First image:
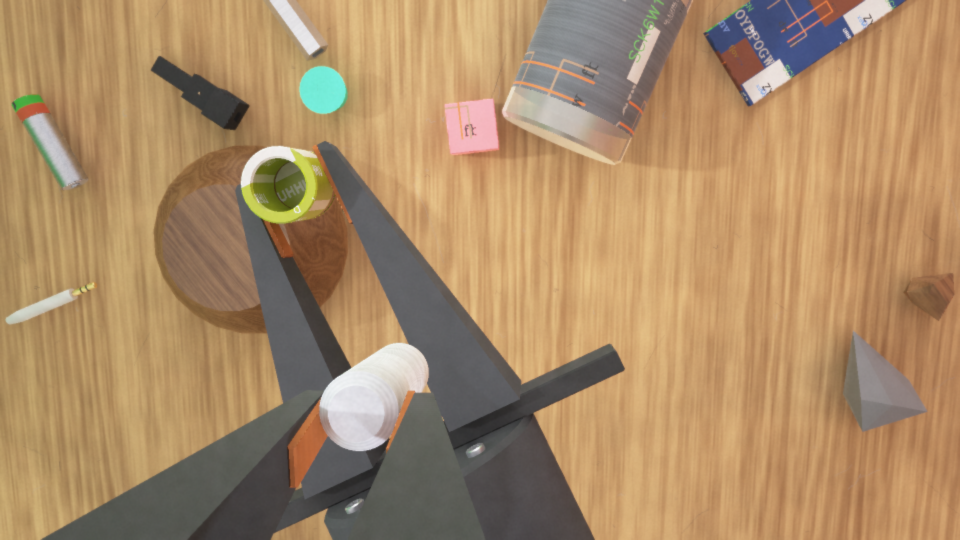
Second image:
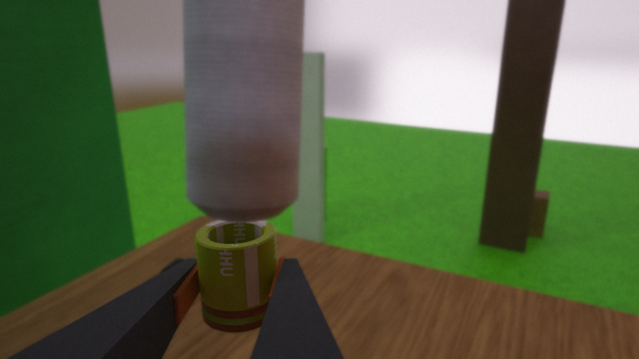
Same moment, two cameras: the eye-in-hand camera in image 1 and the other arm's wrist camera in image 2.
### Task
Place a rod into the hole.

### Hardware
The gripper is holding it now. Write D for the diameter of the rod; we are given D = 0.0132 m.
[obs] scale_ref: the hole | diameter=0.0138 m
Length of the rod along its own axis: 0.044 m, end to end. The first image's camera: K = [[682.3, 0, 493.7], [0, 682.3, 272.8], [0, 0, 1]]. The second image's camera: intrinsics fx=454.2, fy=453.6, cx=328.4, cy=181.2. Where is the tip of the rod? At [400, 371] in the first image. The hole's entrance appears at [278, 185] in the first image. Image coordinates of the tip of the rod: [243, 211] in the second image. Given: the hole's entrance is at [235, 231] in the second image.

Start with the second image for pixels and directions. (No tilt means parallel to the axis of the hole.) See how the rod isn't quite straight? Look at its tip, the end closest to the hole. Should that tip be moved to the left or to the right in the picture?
Right
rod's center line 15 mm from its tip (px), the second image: [244, 84]
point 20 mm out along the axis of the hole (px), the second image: [230, 153]
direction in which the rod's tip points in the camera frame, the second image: [-0.04, 0.98, 0.19]
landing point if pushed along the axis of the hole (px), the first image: [415, 344]
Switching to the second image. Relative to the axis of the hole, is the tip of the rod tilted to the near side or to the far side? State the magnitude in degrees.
5° to the near side
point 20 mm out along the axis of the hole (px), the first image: [249, 185]
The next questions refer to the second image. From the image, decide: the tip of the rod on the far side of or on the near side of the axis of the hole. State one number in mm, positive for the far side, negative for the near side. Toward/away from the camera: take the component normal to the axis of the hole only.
-54.3
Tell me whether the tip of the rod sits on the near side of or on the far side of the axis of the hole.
near side
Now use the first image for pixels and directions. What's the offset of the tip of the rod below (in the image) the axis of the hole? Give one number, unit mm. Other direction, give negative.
41.8
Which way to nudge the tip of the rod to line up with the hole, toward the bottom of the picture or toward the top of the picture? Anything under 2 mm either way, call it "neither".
up
